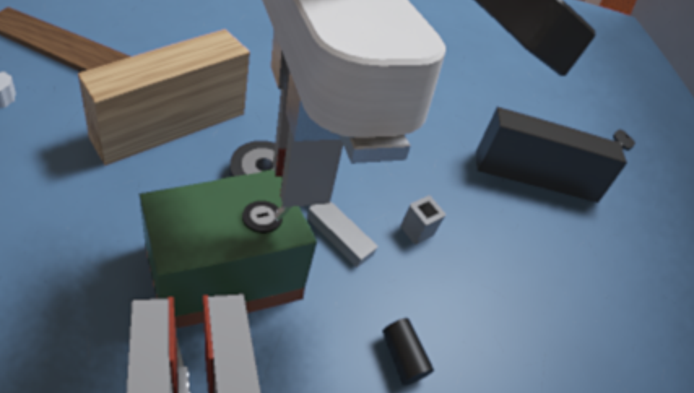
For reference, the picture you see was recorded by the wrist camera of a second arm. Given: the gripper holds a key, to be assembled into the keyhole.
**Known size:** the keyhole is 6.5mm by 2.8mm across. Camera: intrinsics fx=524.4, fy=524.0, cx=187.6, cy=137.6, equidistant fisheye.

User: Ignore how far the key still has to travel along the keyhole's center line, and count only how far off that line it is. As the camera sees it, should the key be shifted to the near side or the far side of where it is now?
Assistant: the far side
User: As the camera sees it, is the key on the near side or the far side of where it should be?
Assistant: the near side
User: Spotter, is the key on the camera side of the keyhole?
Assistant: Yes
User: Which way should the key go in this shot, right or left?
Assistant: It should go left.
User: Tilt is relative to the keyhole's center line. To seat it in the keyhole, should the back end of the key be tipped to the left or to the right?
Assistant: left
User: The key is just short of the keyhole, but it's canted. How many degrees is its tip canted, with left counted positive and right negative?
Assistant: +18°
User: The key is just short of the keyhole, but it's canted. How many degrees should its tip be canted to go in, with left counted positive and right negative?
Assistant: -18°
